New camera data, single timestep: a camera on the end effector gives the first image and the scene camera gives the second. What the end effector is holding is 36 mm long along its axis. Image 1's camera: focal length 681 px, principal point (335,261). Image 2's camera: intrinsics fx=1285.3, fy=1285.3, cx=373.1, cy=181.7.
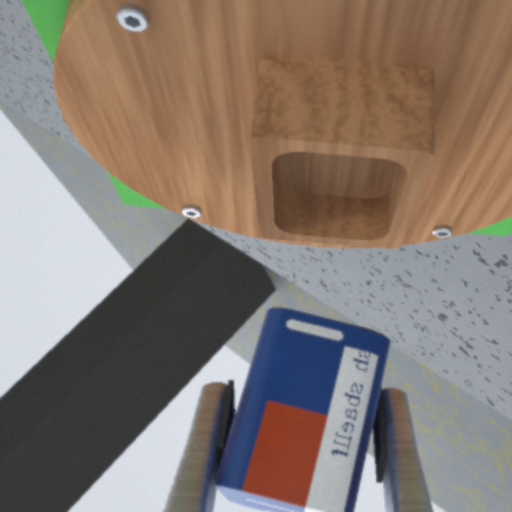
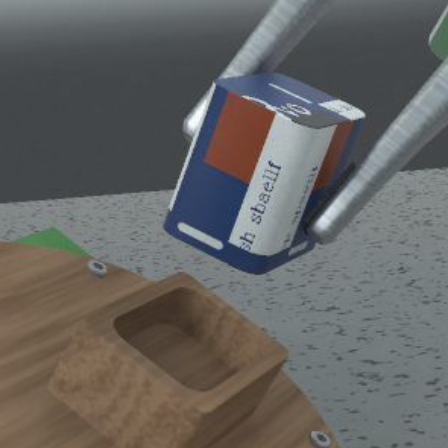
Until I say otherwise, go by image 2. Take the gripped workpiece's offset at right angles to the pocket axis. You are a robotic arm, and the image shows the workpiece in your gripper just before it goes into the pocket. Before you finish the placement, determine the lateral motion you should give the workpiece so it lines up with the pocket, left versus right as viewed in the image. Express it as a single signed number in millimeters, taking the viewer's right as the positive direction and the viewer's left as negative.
+2.0 mm

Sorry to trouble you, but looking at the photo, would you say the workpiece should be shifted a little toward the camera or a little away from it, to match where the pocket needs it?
away

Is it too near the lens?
Yes

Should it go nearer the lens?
No

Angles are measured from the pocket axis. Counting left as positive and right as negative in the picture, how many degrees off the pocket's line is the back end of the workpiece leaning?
9°

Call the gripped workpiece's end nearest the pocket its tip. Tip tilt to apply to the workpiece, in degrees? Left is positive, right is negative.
+9°

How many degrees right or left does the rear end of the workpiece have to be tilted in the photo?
9° right.

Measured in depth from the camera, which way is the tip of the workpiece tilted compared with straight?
Toward the camera
